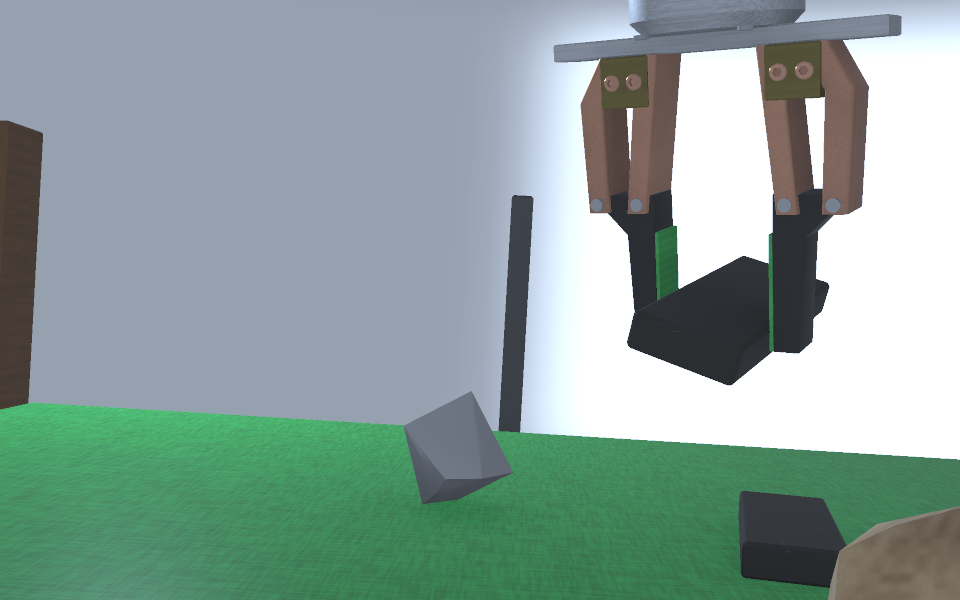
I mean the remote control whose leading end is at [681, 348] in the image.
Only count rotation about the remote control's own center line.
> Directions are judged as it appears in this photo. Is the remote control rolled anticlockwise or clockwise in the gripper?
Clockwise
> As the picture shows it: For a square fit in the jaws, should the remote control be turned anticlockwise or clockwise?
Anticlockwise
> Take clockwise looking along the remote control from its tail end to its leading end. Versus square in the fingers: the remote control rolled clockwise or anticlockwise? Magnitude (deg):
16° anticlockwise
